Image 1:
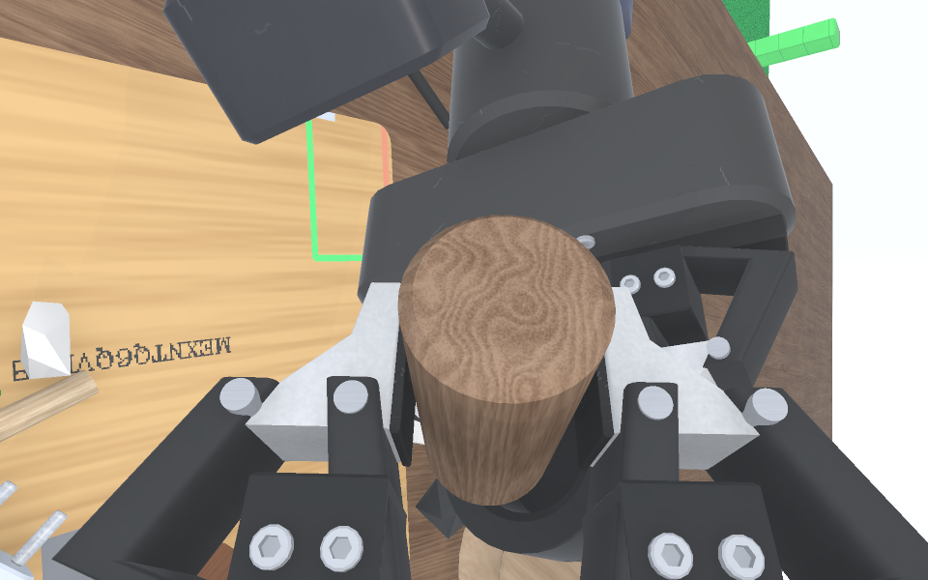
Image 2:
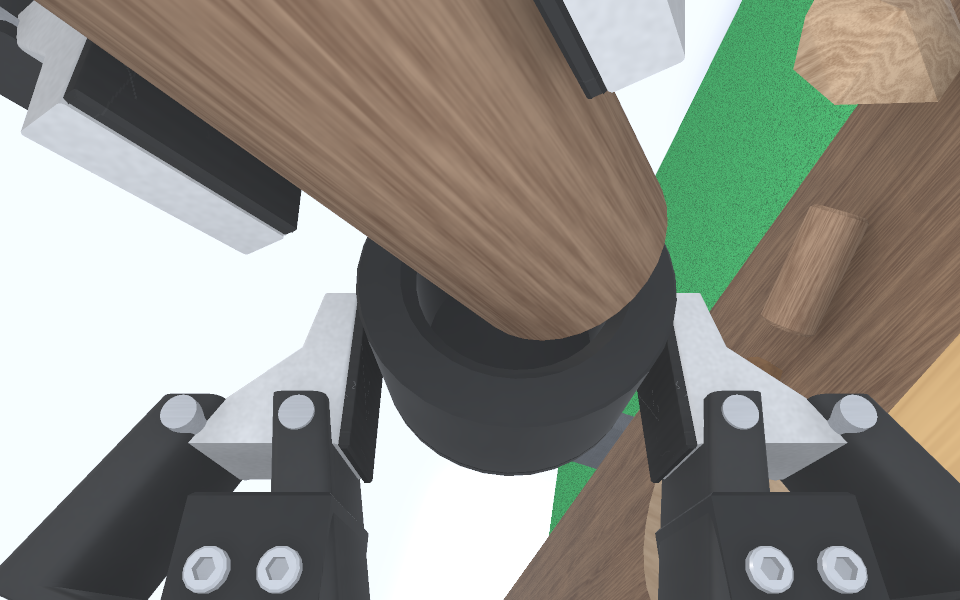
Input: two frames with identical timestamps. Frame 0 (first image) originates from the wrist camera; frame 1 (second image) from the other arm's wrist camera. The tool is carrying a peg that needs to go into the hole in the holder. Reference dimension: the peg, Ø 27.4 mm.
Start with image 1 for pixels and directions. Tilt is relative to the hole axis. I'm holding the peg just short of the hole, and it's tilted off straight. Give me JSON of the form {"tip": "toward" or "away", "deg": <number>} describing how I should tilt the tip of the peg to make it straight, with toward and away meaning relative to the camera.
{"tip": "toward", "deg": 26}
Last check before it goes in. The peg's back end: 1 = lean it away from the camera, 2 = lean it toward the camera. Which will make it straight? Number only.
1
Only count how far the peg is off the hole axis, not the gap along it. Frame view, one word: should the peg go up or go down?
up
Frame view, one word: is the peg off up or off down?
down
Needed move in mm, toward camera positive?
5.0 mm
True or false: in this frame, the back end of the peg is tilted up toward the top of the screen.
True
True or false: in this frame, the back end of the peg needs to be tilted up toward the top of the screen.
False
